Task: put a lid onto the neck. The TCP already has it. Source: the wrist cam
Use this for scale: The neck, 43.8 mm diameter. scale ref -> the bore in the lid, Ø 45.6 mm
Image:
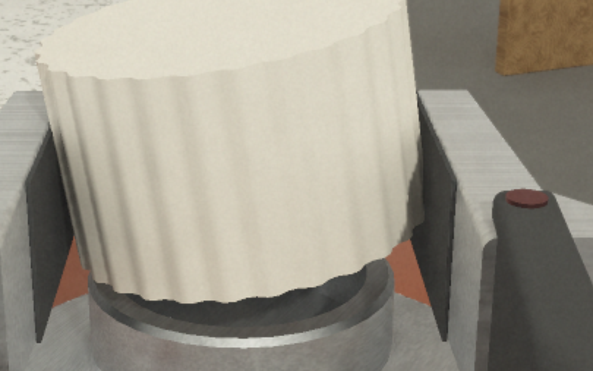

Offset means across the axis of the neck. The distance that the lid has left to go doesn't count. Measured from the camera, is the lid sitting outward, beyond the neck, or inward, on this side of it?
Outward
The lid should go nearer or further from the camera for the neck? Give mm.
Nearer, 2.5 mm.
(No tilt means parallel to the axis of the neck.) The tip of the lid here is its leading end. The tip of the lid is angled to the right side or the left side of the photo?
It is angled to the right side.
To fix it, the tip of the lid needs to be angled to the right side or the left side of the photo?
It needs to be angled to the left side.
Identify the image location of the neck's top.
x=241, y=268
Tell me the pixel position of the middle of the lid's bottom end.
x=251, y=219
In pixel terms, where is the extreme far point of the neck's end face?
x=241, y=211
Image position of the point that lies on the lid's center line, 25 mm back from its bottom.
x=224, y=52
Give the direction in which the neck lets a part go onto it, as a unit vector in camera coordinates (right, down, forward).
[0.00, 0.94, 0.35]
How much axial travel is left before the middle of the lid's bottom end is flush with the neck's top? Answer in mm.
6.4 mm
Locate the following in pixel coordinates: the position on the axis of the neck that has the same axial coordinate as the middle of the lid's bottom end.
x=241, y=226
